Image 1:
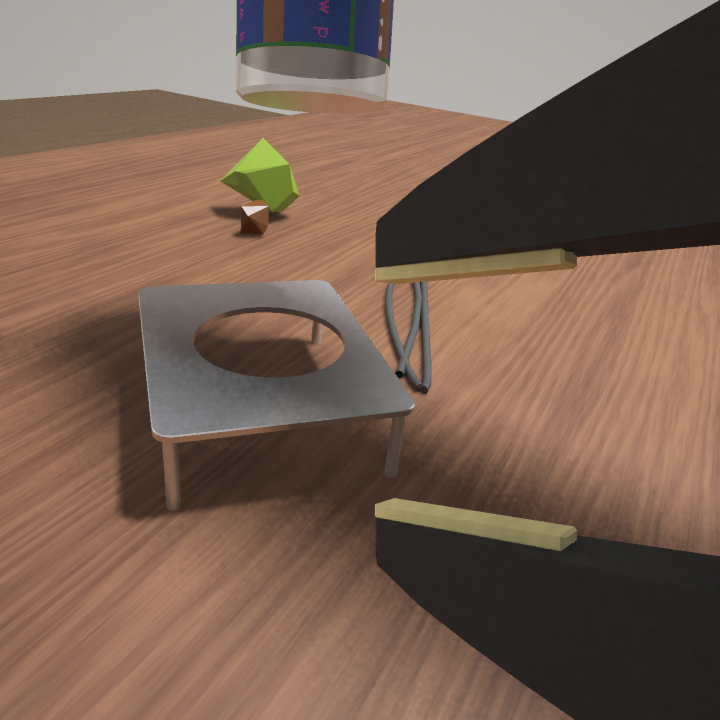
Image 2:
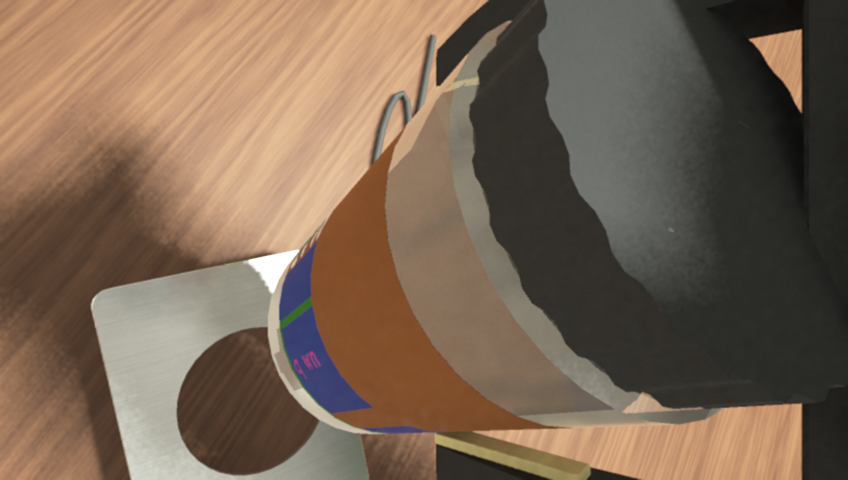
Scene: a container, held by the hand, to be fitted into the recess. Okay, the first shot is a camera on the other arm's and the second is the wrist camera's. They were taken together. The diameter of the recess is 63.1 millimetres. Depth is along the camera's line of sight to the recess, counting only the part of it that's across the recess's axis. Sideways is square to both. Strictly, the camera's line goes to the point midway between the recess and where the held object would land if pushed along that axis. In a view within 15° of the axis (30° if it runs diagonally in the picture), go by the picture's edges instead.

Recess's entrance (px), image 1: (270, 338)
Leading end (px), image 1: (312, 103)
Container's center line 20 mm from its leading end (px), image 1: (314, 50)
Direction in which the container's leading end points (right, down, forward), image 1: [-0.05, 0.97, 0.24]
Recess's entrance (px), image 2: (256, 399)
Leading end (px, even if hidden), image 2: (370, 325)
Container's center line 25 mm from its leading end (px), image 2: (407, 306)
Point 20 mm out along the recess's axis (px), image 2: (267, 410)
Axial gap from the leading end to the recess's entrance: 89.2 mm
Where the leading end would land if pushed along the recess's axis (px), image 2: (289, 310)
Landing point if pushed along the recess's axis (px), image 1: (301, 302)
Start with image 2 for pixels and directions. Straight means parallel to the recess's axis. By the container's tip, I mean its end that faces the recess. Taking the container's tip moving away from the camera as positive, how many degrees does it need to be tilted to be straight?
-9°
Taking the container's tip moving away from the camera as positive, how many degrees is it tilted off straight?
9°
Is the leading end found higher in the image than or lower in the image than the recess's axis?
Higher
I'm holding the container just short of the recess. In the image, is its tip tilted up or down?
Down
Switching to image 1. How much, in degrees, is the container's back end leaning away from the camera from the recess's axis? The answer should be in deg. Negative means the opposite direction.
15
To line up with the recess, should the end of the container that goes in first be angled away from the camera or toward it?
away
